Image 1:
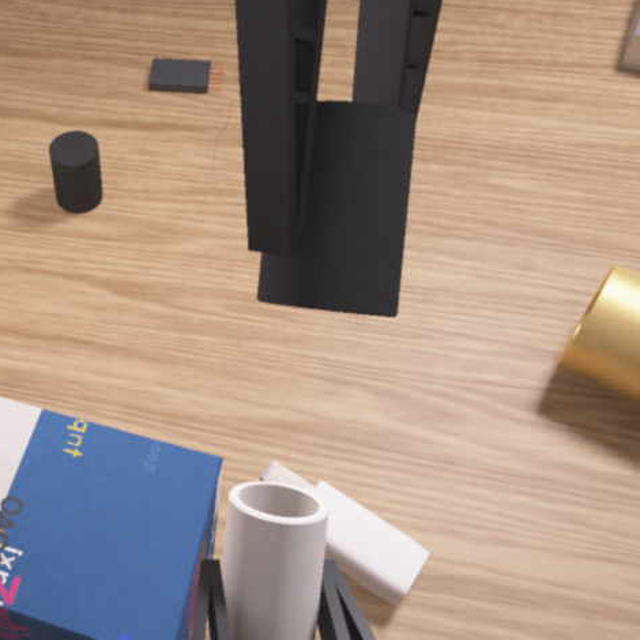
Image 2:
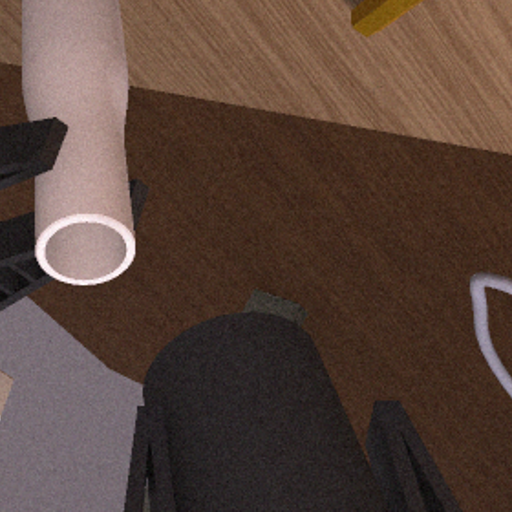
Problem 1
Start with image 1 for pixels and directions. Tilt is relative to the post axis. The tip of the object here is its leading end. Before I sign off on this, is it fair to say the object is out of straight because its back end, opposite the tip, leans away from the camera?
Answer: Yes

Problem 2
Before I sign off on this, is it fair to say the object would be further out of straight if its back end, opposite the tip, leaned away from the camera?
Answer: Yes

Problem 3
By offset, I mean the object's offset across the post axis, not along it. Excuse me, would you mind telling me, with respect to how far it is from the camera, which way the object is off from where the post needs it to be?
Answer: Too far from the camera

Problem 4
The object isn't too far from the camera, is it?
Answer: Yes, it is.

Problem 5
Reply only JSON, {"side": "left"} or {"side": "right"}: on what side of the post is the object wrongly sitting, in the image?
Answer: {"side": "right"}

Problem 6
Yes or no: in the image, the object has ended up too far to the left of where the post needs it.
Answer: No

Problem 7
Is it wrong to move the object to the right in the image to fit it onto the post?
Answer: Yes
